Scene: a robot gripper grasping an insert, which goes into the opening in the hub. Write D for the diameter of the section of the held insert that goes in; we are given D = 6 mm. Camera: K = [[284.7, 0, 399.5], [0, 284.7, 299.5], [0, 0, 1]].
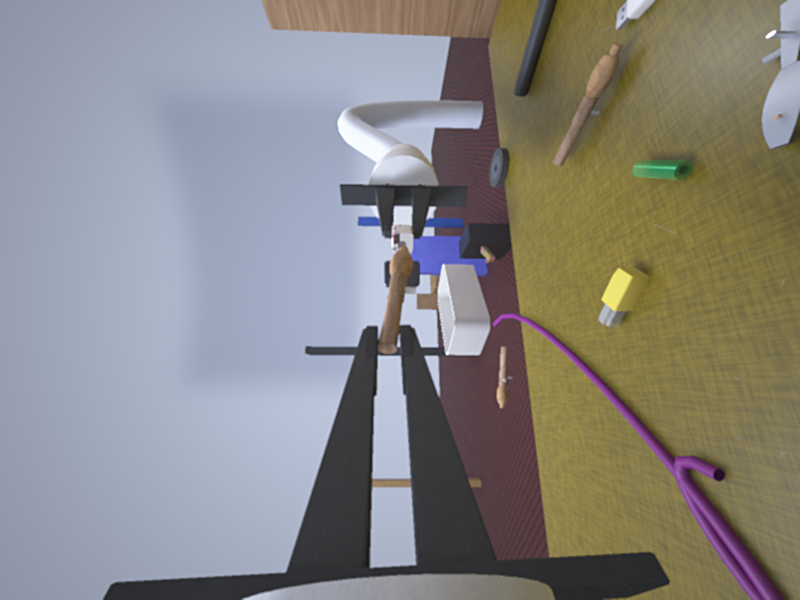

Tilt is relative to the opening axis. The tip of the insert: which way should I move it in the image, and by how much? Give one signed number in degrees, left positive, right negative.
9.8°
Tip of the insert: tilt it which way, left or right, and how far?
9.8° to the left
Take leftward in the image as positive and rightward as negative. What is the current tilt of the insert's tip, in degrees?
-9.8°
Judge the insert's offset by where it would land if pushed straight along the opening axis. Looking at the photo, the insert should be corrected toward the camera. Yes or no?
No
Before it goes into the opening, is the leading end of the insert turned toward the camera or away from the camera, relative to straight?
toward
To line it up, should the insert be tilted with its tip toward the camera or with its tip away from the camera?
Tilt it 7.6° with its tip away from the camera.
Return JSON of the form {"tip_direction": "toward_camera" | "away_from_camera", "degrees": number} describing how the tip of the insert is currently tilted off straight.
{"tip_direction": "toward_camera", "degrees": 7.6}
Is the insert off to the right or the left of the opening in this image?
The right
